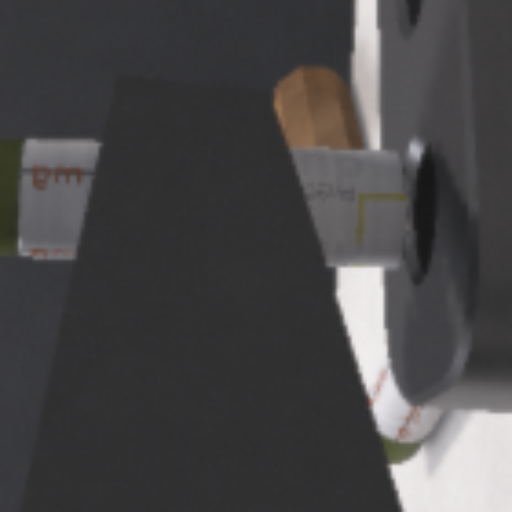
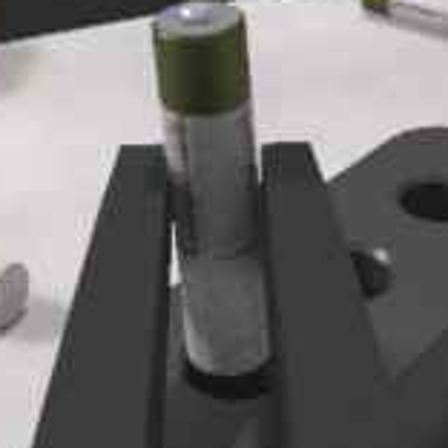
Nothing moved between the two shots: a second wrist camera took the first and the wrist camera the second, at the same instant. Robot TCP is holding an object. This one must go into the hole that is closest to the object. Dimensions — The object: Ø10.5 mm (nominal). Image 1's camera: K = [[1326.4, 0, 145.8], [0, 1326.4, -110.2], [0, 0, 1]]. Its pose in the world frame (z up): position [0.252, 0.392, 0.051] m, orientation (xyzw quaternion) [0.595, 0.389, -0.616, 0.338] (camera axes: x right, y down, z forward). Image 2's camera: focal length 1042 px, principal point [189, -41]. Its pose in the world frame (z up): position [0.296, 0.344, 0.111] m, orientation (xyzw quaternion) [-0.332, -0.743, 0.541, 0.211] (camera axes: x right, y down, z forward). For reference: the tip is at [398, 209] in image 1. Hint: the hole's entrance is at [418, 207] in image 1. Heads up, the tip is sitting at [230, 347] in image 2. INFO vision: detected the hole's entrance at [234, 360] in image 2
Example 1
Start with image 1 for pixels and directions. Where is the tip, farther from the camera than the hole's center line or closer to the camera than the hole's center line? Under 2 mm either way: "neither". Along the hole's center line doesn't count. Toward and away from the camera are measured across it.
neither

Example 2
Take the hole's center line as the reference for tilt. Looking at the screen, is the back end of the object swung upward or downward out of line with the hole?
downward

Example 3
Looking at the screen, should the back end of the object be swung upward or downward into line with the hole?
upward

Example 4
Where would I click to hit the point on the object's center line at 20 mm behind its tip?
[181, 202]

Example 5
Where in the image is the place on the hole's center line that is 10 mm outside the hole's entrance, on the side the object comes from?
[309, 198]

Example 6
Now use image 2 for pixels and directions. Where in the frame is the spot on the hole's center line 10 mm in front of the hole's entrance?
[232, 291]

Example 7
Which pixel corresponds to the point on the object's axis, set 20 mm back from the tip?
[216, 207]

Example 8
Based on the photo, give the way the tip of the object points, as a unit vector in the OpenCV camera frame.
[0.09, 0.94, 0.33]

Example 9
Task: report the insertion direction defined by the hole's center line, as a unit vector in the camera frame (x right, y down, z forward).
[0.05, 0.94, 0.33]

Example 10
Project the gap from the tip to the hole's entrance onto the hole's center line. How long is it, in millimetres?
2 mm

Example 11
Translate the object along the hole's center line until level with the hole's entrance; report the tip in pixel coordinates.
[230, 359]

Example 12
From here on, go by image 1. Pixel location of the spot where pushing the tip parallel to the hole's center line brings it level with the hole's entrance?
[417, 210]
